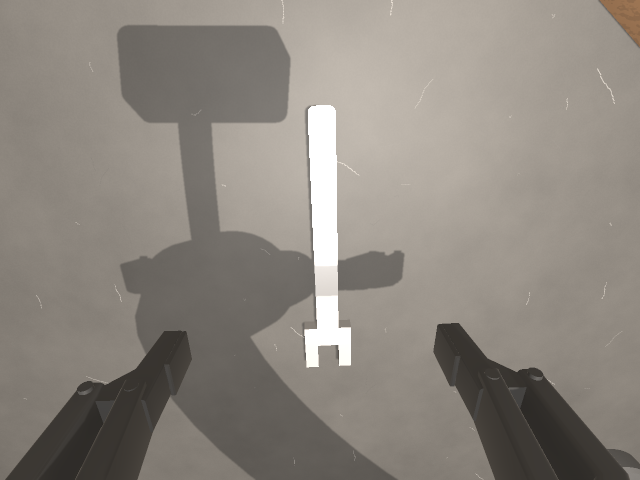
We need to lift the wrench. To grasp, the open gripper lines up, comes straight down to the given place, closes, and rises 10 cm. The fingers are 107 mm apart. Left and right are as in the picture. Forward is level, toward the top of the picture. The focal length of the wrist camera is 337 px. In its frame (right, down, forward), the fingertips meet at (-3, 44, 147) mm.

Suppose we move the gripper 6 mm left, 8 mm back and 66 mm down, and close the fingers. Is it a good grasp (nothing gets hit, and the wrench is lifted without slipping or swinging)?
No.

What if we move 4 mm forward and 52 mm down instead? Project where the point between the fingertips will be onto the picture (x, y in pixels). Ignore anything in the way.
(312, 275)

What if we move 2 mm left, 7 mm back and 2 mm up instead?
(309, 357)

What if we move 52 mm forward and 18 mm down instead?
(311, 215)

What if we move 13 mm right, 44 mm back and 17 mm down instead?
(337, 385)

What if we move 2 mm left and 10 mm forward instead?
(308, 321)

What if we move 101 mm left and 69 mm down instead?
(148, 270)

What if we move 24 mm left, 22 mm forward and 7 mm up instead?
(250, 309)

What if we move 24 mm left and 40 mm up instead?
(242, 424)
